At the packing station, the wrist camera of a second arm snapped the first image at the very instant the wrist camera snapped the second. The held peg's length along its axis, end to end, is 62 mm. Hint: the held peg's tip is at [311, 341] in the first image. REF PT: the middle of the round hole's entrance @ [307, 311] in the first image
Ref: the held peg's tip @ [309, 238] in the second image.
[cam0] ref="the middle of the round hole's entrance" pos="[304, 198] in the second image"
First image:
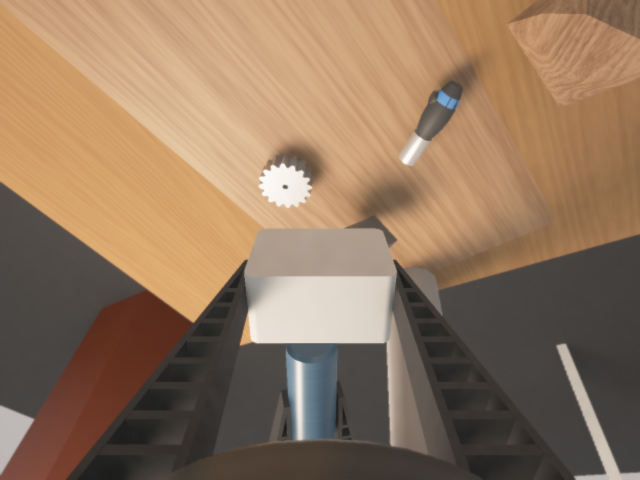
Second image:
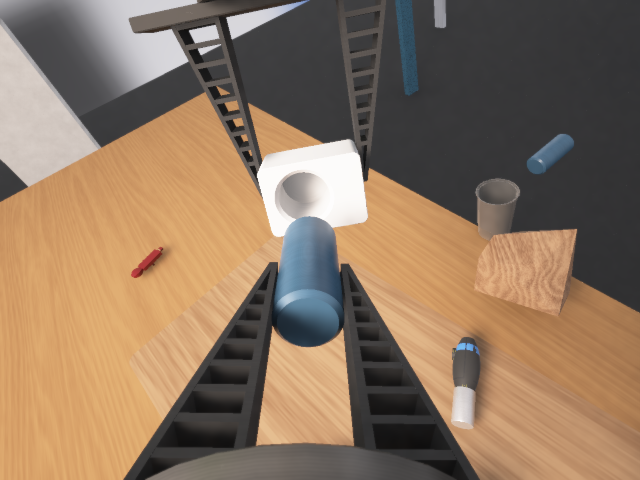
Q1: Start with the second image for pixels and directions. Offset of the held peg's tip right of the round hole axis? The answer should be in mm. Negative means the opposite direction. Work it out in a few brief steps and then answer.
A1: Tip at [309, 238], round hole at [304, 198]
Gap along the axis ≈ 24.9 mm
Pushed straight in, it lands at [310, 216]
Its miss has a component of 6.8 px right
Scale that way ≈ 1.91 px/mm
Offset = 6.8 / 1.91 = 3.6 mm
So: 3.6

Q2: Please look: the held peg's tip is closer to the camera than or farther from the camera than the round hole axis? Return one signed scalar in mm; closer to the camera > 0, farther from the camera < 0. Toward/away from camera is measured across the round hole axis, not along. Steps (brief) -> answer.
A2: The second image: tip at [309, 238], round hole at [304, 198]
The first image: tip at [311, 341], round hole at [307, 311]
Let g be the gap along the axis, d the offset away from the second image's camera, and s the offset to the right in the second image
s ≈ 3.6 mm
In the second image it looks 18.4 mm out along the axis: 0.36 g + 0.93 d - 0.02 s = 18.4
In the first image it looks 13.6 mm out along the axis: 0.8 g - 0.59 d - 0.12 s = 13.6
Solving: g = 25.0 mm, d = 10.2 mm
So: -10.2
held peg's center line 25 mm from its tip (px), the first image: [312, 380]
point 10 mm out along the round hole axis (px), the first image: [308, 331]
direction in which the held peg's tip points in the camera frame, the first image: [0.00, -0.90, -0.44]
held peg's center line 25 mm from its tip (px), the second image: [309, 265]
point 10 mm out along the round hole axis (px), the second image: [303, 206]
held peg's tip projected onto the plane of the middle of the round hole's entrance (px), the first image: [311, 297]

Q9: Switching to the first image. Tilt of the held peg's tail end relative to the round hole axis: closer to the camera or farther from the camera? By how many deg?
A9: 0°
